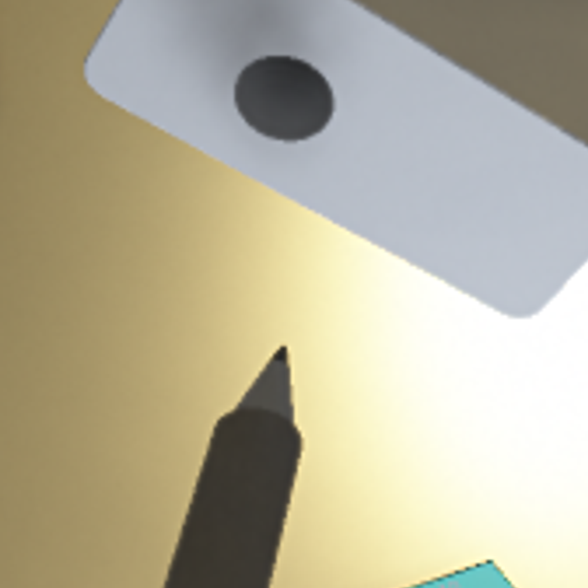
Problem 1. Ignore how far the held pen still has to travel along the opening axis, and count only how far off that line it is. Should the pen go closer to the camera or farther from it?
Closer
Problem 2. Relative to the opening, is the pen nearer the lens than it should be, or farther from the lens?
Farther
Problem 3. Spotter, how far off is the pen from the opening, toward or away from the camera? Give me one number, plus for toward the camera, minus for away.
-22.7 mm
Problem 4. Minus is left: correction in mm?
-8.4 mm
